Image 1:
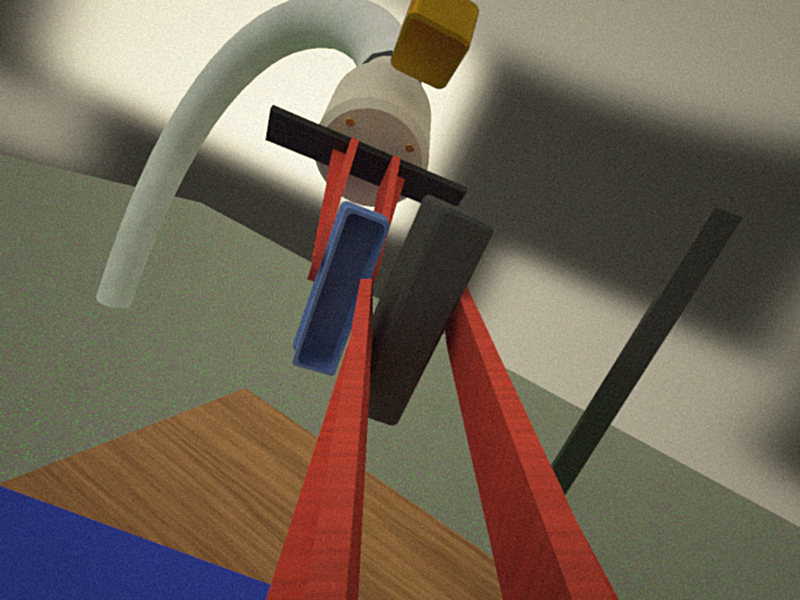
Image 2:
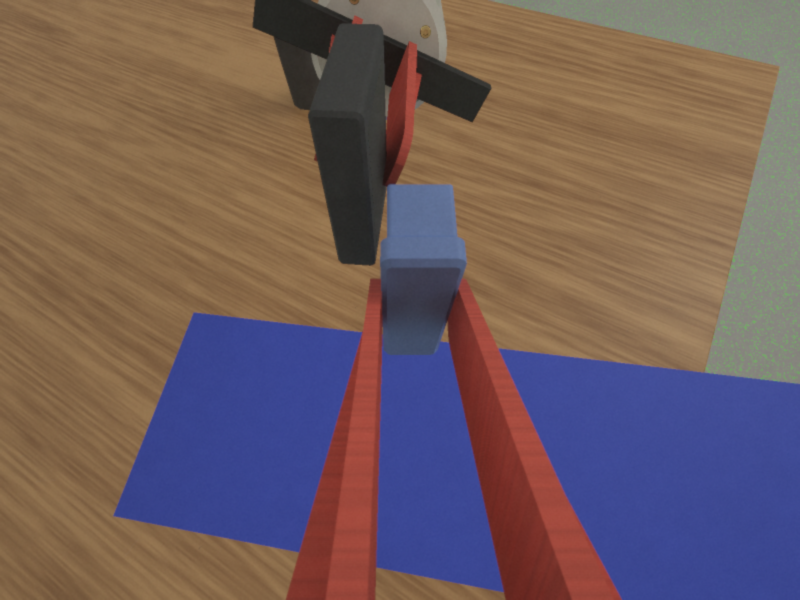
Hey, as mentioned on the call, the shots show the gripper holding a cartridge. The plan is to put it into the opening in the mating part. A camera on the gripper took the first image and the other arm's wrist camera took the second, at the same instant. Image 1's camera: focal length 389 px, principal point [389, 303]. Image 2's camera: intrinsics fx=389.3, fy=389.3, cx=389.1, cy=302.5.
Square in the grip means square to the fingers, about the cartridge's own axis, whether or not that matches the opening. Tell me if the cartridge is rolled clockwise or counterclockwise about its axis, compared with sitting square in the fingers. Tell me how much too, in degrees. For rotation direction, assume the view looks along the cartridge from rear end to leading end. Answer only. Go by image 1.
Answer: clockwise, 22 degrees
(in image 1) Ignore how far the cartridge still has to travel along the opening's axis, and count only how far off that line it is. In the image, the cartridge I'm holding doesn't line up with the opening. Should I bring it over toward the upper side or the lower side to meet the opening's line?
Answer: lower
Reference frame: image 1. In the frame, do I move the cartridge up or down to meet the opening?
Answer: down
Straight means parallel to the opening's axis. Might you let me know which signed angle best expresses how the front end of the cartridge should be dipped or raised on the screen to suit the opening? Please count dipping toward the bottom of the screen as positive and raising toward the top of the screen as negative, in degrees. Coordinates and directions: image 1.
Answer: +3°
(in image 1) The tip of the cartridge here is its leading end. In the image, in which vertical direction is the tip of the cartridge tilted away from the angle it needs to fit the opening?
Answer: Up
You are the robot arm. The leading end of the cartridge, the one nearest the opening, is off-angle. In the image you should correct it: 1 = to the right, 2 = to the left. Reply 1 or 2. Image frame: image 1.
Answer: 2
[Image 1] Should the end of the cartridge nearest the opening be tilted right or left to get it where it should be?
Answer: left
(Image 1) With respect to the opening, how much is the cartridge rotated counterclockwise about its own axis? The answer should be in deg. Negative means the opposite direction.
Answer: -1
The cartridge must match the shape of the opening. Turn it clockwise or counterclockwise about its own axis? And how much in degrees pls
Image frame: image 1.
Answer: counterclockwise, 1 degree
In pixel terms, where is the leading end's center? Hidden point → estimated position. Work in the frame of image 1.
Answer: [407, 280]
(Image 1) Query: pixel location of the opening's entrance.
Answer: [339, 296]
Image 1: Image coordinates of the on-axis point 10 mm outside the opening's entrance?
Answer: [340, 304]
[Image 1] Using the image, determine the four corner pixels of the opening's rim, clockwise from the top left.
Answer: [348, 211], [386, 225], [331, 372], [296, 362]
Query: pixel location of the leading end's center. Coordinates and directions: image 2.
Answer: [348, 206]
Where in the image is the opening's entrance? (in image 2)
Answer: [413, 252]
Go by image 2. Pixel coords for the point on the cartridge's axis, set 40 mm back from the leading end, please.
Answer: [365, 122]
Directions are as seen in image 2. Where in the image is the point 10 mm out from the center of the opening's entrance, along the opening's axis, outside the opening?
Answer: [412, 226]
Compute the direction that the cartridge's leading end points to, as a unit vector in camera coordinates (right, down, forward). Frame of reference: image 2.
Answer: [-0.10, 0.85, -0.51]
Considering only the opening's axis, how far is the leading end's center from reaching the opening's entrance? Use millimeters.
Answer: 6 mm
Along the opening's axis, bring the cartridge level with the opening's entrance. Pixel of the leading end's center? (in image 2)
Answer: [347, 224]
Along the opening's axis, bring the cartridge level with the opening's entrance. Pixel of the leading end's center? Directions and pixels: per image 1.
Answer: [404, 276]
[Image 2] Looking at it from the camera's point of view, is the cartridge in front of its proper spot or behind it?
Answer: front
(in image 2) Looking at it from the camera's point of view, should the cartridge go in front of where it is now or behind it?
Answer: behind
